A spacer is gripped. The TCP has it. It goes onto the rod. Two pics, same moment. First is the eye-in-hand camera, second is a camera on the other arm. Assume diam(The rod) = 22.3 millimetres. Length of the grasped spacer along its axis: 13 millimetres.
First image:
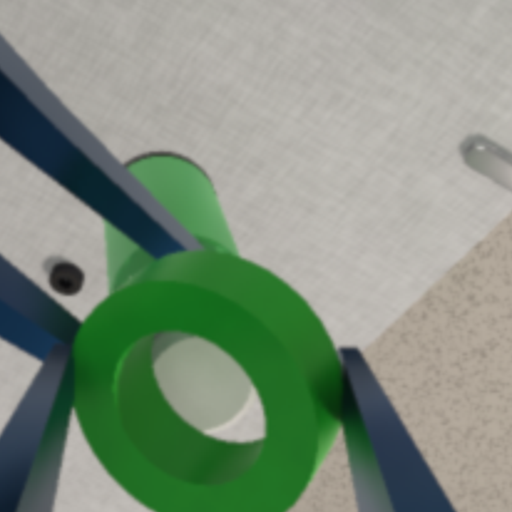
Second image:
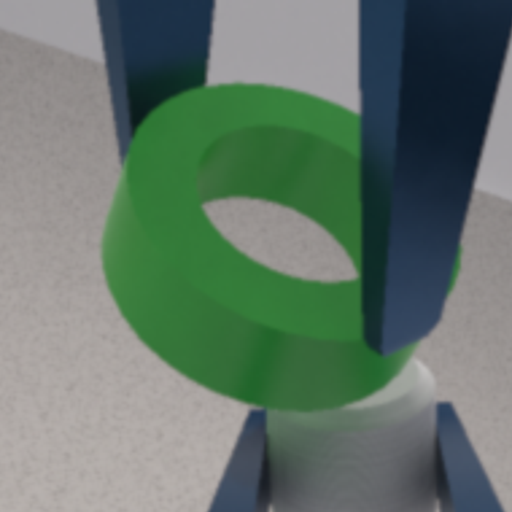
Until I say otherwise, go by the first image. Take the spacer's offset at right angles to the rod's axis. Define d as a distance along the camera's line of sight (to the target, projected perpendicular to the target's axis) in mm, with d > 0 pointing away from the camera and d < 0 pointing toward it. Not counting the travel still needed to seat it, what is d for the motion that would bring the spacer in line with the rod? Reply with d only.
11

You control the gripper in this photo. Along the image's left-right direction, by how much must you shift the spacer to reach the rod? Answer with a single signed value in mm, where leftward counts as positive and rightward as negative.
+4 mm

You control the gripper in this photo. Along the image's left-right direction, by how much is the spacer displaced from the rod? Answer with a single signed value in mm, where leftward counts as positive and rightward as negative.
-4 mm

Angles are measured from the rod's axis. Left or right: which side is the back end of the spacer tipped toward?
Left
